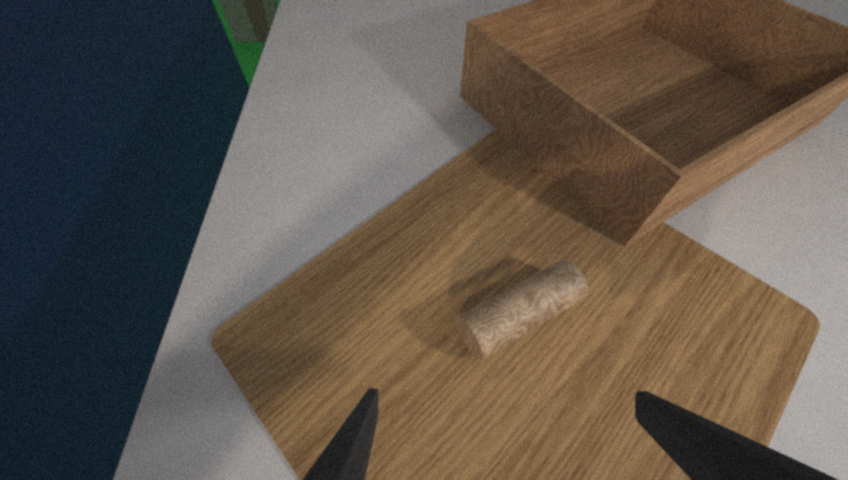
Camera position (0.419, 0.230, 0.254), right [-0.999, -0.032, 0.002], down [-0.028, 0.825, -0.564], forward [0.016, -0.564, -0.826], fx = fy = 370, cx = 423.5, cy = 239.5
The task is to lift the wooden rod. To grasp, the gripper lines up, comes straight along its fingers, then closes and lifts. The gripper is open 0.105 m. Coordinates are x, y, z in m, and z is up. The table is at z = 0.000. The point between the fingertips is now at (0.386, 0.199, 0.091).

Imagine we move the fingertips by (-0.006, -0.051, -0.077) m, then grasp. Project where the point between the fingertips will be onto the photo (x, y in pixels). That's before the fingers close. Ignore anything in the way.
(486, 344)

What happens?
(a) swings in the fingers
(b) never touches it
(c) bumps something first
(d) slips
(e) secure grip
d

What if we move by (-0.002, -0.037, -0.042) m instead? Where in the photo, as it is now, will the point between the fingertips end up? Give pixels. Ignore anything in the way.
(490, 348)
